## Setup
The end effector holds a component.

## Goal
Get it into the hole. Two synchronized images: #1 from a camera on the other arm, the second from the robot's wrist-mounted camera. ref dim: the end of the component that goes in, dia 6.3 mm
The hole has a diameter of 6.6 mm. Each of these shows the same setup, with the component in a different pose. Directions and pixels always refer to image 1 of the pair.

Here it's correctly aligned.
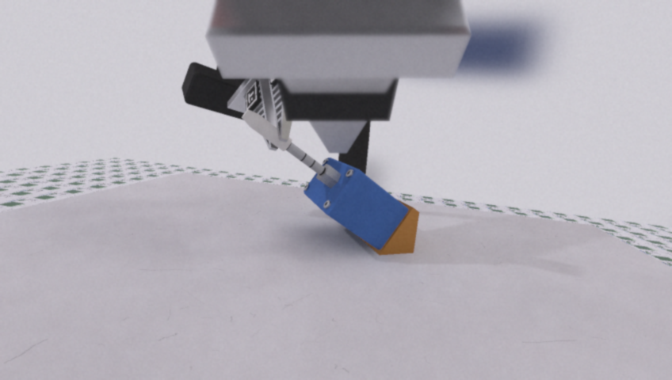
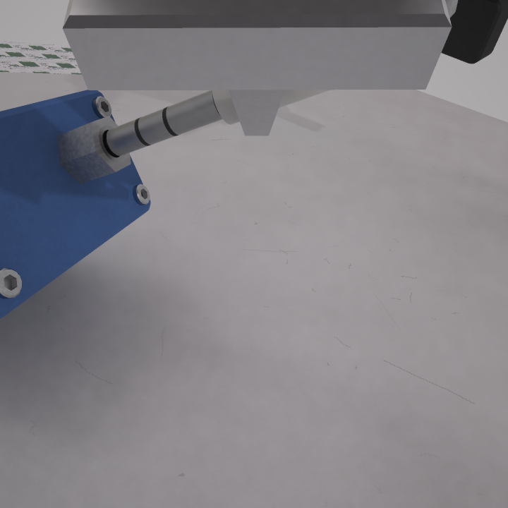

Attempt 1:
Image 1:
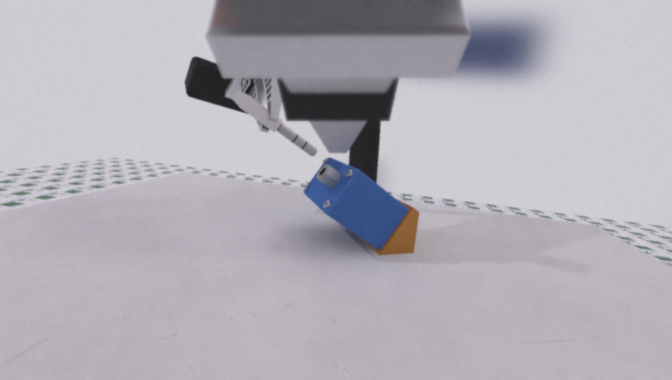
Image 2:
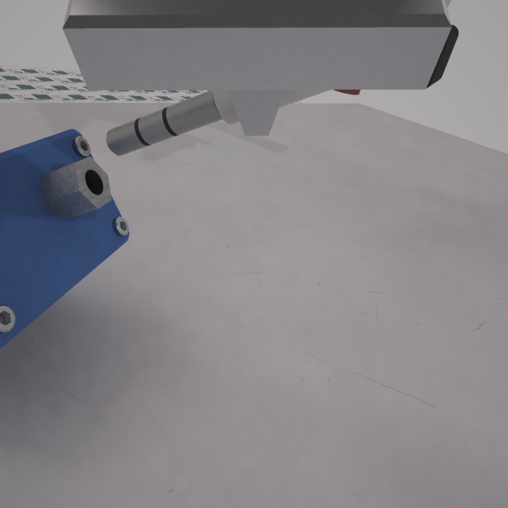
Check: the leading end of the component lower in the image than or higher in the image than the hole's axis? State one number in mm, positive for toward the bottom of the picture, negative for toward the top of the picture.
-6.8

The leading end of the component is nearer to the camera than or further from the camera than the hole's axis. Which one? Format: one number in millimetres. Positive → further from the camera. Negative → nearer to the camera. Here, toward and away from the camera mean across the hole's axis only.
2.7
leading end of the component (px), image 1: (315, 153)
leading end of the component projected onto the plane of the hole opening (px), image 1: (327, 162)
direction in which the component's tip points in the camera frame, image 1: [0.77, 0.54, 0.33]

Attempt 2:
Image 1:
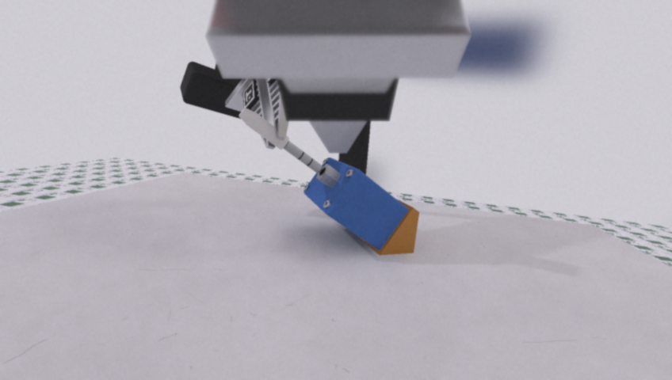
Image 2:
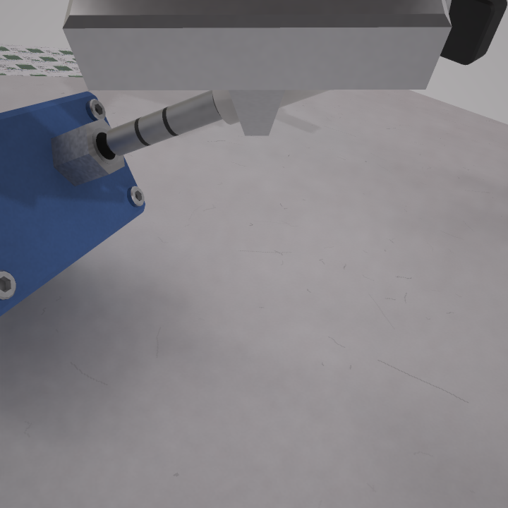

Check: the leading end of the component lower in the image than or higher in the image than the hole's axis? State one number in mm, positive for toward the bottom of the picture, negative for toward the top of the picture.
0.0

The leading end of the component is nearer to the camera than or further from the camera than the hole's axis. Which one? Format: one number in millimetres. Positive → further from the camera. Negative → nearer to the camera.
0.0
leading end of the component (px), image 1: (320, 169)
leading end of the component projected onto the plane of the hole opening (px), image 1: (322, 171)
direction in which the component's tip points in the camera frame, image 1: [0.74, 0.54, 0.40]

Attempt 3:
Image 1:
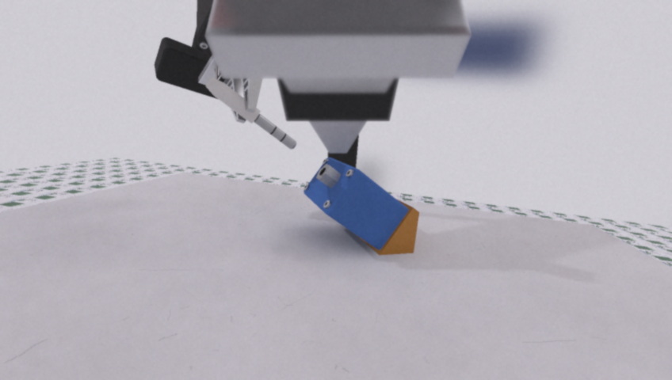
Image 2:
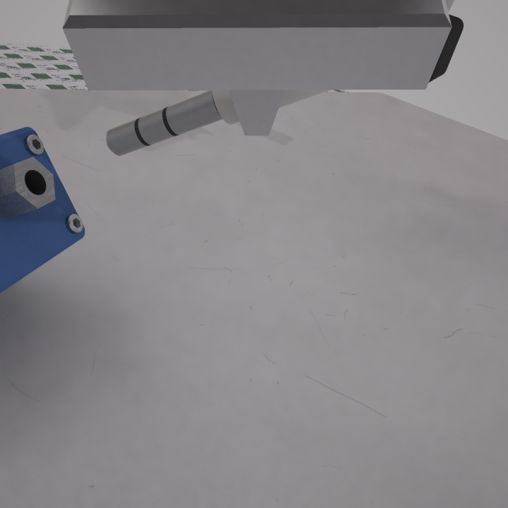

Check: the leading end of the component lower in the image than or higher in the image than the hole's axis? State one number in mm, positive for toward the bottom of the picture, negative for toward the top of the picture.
-2.3

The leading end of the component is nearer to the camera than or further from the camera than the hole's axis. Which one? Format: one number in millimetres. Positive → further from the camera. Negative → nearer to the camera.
-0.8
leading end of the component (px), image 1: (294, 146)
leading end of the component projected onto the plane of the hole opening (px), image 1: (324, 169)
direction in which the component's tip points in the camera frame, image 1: [0.74, 0.54, 0.40]

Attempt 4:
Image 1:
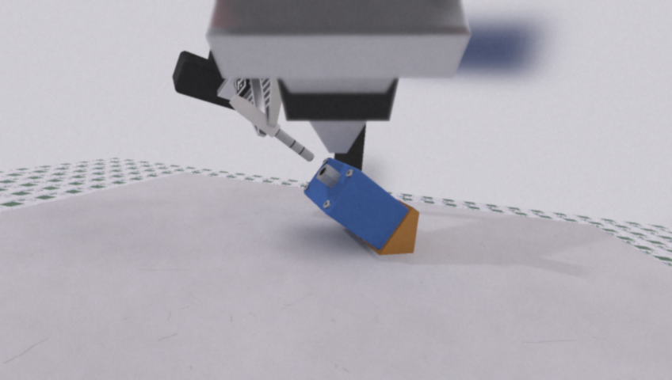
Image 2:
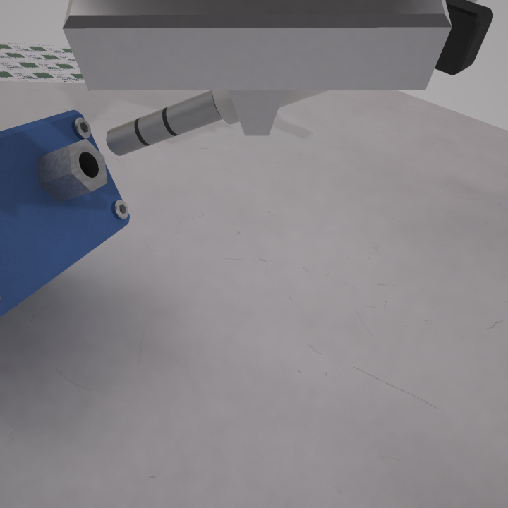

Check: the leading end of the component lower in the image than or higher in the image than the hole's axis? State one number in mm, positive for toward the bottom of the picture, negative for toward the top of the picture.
-2.7

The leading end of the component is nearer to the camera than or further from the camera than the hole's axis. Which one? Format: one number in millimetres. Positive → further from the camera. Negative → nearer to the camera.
2.3
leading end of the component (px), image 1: (312, 158)
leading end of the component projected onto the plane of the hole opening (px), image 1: (324, 167)
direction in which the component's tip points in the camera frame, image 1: [0.74, 0.54, 0.40]

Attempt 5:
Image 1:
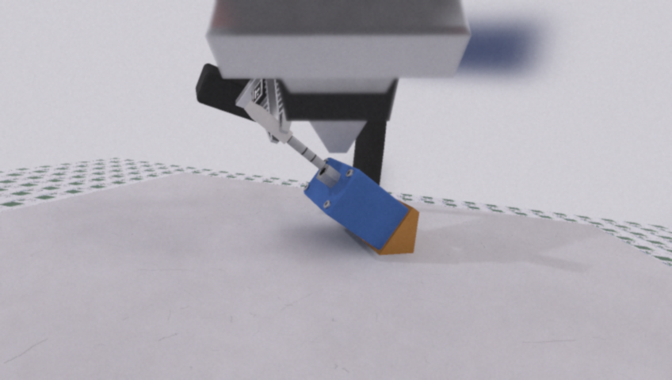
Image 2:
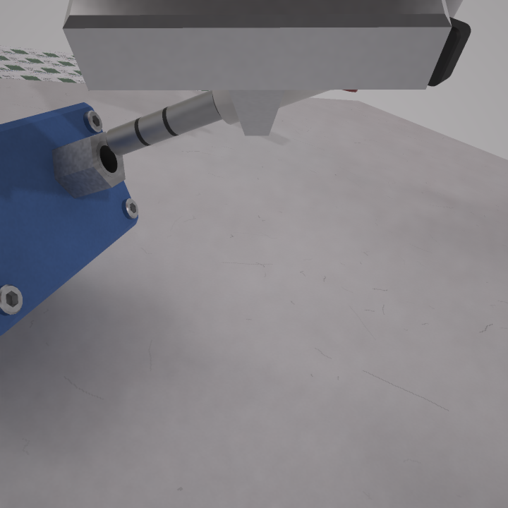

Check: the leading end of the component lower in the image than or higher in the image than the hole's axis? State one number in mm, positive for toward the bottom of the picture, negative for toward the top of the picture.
-3.0

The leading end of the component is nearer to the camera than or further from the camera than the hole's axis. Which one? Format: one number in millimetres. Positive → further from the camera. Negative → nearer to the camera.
-1.0
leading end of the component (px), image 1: (323, 166)
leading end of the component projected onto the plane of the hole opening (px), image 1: (325, 168)
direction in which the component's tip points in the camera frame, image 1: [0.74, 0.59, 0.32]
